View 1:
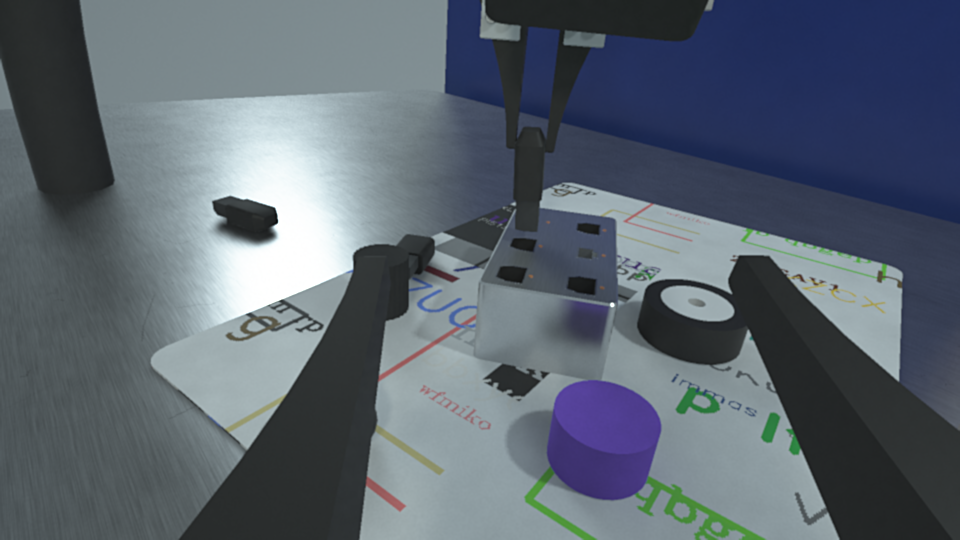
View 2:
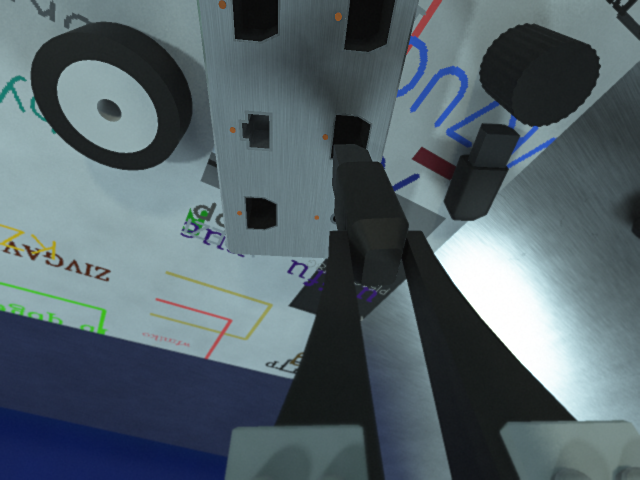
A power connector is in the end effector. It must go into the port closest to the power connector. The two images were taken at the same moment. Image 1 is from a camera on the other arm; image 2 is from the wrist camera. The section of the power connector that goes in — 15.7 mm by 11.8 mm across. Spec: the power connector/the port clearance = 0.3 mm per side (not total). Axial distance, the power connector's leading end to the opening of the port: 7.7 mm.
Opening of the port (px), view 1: (523, 243)
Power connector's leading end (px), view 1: (526, 226)
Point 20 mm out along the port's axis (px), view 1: (527, 207)
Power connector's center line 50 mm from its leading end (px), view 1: (531, 129)
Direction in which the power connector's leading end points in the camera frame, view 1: [0.00, 0.90, 0.44]
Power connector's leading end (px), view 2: (349, 164)
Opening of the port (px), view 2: (350, 138)
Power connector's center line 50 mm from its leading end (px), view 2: (380, 267)
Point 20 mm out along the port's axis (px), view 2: (356, 167)
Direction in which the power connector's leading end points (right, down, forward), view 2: [-0.09, -0.66, 0.74]
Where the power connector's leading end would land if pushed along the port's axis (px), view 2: (347, 154)
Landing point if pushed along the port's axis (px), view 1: (525, 239)
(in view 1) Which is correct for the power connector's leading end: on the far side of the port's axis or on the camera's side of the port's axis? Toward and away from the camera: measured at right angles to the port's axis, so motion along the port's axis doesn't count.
Far side
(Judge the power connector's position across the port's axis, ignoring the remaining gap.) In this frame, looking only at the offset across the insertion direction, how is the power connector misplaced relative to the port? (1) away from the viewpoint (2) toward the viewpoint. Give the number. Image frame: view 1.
1
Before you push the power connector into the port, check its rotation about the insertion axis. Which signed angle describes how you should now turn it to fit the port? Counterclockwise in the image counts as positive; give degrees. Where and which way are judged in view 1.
-4°
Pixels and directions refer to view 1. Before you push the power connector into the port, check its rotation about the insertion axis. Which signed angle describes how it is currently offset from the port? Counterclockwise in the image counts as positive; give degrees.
+4°
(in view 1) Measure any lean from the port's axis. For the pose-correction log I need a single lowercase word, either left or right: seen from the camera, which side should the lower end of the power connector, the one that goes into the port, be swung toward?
left
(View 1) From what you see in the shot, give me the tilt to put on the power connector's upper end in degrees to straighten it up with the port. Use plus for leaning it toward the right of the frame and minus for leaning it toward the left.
4°
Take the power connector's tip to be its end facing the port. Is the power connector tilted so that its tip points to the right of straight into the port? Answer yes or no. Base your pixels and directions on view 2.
no
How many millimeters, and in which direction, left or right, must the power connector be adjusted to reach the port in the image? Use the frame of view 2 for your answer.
2 mm, right
